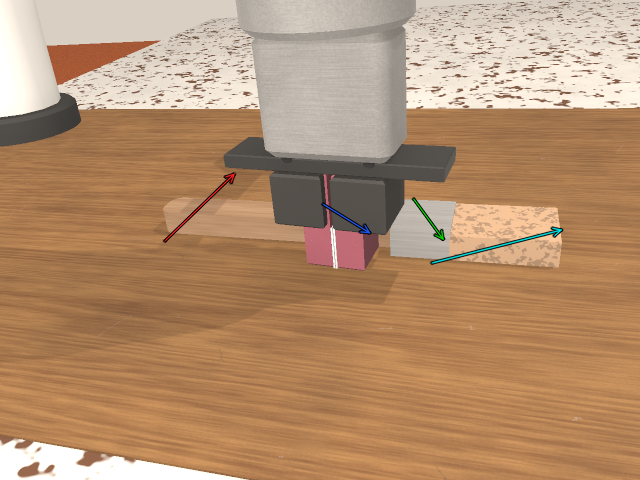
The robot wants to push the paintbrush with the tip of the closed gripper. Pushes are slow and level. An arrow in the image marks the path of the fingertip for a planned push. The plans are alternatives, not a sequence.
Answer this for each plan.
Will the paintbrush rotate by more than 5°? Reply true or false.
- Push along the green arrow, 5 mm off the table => true
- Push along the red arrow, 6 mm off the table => true
